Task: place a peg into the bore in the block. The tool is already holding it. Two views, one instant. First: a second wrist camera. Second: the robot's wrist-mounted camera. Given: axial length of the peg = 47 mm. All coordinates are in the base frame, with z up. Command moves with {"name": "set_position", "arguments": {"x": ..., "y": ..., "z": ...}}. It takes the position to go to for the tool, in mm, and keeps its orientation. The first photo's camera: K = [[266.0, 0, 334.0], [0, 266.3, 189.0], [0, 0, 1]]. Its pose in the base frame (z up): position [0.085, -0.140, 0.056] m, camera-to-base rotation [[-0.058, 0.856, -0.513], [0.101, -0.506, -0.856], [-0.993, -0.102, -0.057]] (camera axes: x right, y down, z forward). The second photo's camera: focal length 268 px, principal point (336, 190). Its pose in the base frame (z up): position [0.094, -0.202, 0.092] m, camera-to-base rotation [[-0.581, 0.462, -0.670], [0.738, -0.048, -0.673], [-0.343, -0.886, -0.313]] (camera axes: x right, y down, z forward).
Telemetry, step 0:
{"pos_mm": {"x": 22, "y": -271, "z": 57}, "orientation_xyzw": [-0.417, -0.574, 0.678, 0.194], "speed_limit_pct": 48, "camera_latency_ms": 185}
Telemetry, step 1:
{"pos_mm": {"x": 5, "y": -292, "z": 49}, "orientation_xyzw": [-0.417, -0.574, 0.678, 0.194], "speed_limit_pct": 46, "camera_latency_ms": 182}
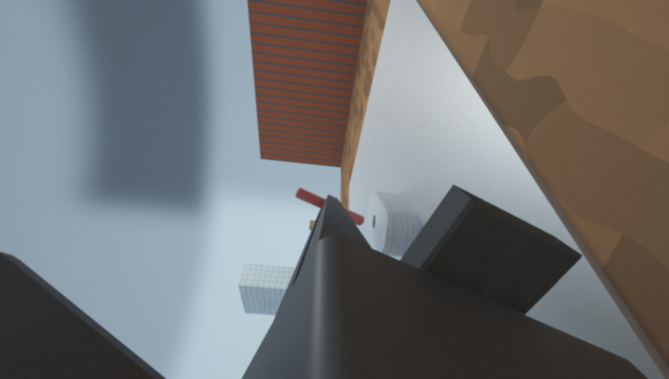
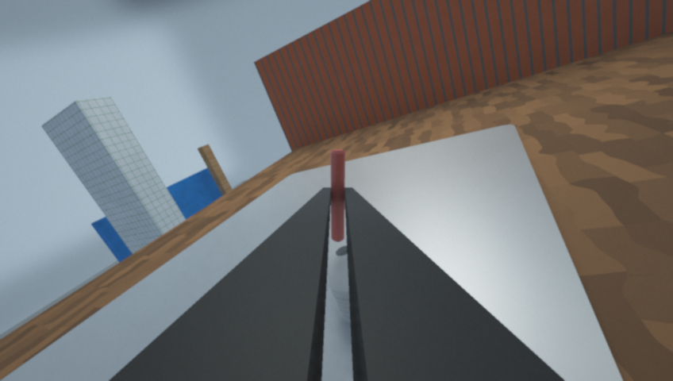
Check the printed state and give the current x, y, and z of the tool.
{"x": 5, "y": -292, "z": 49}
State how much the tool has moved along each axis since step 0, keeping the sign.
{"x": -17, "y": -21, "z": -8}
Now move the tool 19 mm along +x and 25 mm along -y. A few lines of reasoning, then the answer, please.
Now at {"x": 5, "y": -292, "z": 49}
Move by {"x": 19, "y": -25, "z": 0}
x: 5 + 19 = 24
y: -292 - 25 = -317
z: 49 + 0 = 49
Final answer: {"name": "set_position", "arguments": {"x": 24, "y": -317, "z": 49}}
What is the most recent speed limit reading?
46%
